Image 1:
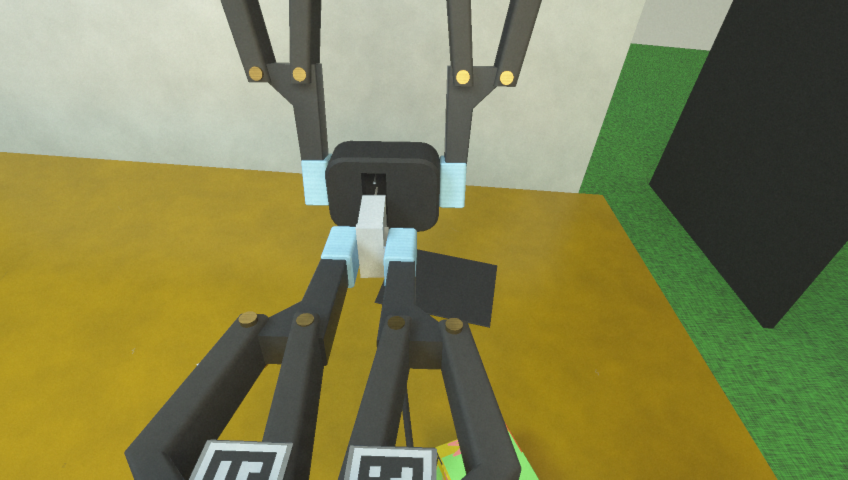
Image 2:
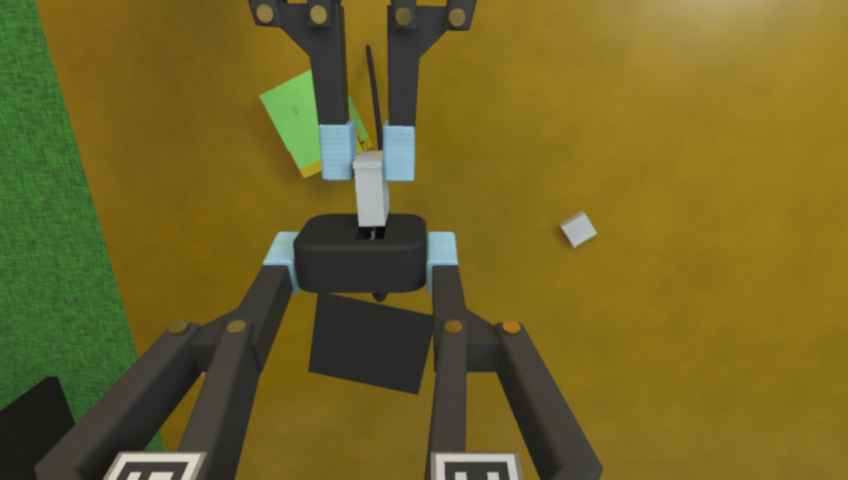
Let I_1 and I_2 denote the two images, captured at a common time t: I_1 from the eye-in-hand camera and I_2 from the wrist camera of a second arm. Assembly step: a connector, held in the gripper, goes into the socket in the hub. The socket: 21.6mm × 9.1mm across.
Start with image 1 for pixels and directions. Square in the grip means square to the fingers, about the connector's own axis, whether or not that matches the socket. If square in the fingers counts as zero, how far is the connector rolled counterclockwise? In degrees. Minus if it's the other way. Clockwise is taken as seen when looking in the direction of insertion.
0
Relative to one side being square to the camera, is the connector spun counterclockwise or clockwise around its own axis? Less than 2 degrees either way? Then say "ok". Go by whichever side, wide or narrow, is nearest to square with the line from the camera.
counterclockwise
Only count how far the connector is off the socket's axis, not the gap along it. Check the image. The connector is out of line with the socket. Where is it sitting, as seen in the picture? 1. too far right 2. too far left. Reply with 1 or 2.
1
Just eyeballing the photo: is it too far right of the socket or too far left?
It's too far right.
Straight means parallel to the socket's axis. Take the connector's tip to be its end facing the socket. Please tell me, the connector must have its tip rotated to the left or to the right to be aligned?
To the right.
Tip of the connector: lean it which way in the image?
Right
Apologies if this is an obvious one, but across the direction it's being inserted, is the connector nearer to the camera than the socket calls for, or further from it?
further
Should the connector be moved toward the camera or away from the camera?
toward the camera
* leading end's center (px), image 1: (375, 218)
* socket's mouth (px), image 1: (374, 199)
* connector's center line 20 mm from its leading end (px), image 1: (371, 251)
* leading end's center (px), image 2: (375, 217)
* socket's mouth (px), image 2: (372, 227)
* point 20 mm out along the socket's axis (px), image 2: (369, 168)
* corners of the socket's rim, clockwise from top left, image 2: (363, 216), (388, 216), (383, 239), (354, 239)
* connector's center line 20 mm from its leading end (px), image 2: (371, 160)
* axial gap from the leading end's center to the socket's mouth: 1 mm
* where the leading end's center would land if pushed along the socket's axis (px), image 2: (375, 219)
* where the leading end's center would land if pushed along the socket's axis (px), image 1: (375, 217)
